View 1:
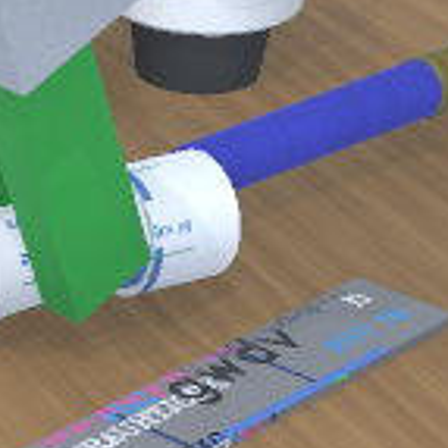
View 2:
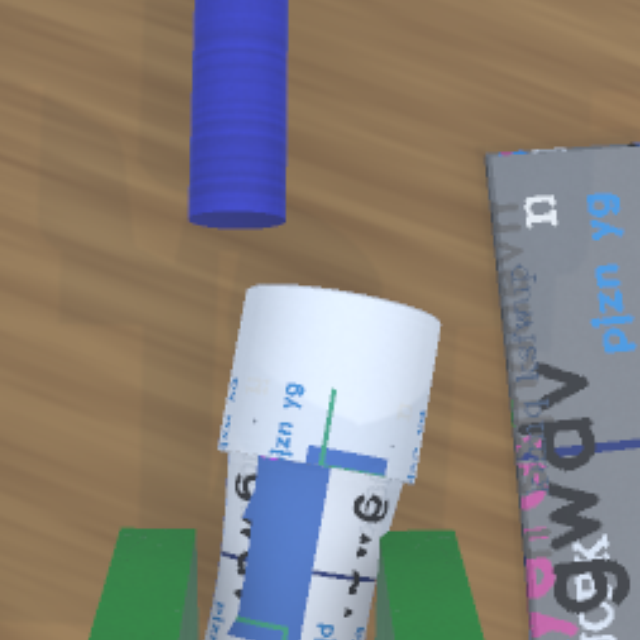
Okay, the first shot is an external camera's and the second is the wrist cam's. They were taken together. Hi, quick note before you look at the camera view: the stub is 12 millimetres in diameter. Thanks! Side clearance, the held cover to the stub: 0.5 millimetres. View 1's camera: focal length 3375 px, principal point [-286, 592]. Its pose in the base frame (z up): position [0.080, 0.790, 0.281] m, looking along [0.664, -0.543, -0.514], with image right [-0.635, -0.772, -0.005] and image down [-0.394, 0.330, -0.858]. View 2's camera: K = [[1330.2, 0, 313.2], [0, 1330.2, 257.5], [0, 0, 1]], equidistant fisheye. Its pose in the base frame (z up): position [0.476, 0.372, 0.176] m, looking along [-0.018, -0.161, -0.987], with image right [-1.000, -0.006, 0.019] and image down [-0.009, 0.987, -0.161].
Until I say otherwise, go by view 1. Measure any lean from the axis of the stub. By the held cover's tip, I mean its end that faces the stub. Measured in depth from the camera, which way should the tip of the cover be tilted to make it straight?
Away from the camera
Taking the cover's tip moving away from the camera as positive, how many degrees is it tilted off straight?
-7°
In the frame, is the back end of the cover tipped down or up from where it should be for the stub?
up
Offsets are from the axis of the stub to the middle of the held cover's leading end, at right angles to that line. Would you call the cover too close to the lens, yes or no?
Yes
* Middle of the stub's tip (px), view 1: [189, 175]
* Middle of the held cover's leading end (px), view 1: [201, 212]
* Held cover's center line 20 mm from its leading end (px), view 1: [114, 233]
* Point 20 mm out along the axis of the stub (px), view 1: [115, 203]
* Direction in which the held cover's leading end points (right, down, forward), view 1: [0.87, -0.24, 0.43]
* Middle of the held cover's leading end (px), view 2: [344, 306]
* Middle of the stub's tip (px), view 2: [237, 220]
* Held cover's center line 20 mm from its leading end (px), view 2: [315, 469]
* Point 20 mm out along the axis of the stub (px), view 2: [234, 384]
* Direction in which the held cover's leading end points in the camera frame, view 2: [0.17, -0.97, 0.18]
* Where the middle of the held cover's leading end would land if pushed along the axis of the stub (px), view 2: [344, 221]
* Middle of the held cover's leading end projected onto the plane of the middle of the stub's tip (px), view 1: [240, 197]
